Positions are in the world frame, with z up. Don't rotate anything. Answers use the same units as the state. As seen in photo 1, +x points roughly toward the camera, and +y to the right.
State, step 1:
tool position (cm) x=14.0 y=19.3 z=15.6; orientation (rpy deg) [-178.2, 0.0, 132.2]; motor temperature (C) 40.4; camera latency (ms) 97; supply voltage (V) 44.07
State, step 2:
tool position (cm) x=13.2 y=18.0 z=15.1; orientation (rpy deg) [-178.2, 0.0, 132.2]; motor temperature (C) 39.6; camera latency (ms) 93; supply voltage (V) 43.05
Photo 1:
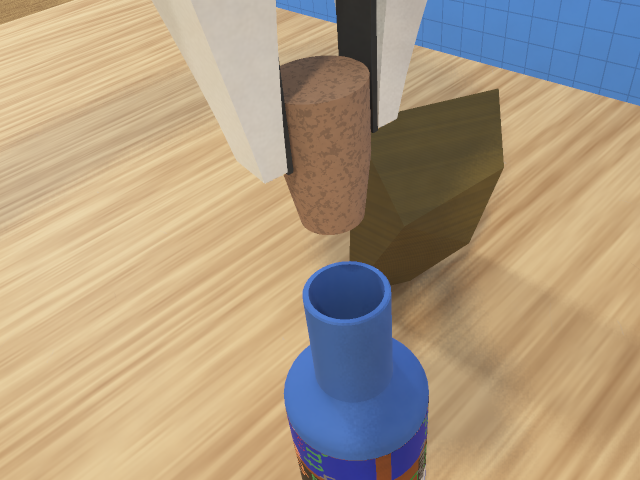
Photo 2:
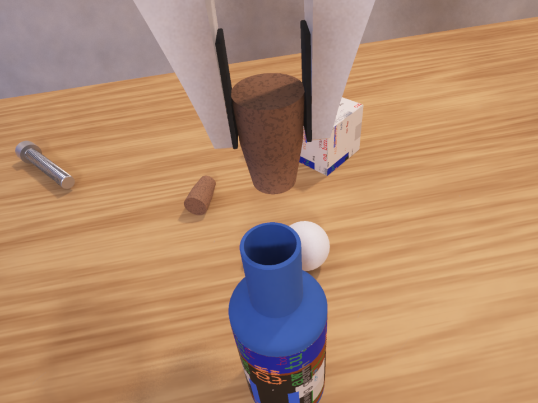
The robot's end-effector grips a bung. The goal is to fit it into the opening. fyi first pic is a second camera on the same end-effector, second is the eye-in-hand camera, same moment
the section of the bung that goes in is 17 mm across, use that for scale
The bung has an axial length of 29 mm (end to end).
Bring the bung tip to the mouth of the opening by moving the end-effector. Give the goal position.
x=12.8 y=18.1 z=12.5

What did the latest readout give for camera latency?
93 ms

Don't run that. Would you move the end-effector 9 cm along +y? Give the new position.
x=13.2 y=27.0 z=15.1
